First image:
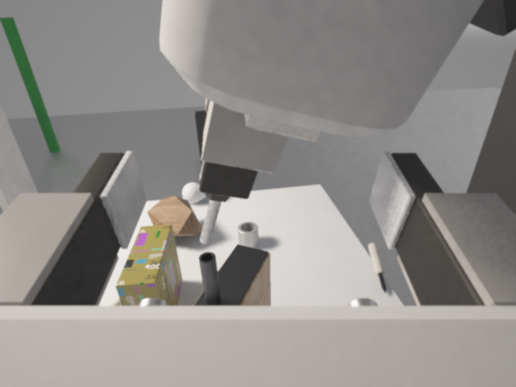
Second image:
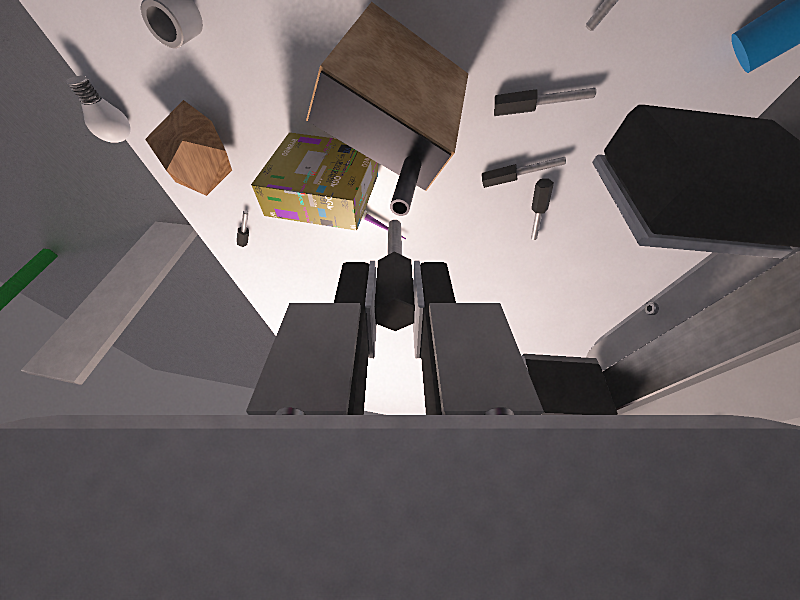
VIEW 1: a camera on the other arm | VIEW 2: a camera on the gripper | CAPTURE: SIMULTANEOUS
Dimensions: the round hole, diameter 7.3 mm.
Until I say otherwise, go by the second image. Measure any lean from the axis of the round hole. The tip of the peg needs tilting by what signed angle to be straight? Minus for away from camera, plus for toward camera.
+19°
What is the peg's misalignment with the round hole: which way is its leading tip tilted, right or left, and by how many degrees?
Left, 7 degrees
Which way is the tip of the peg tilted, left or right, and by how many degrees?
Left, 7 degrees
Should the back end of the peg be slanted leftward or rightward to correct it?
It should be slanted leftward.
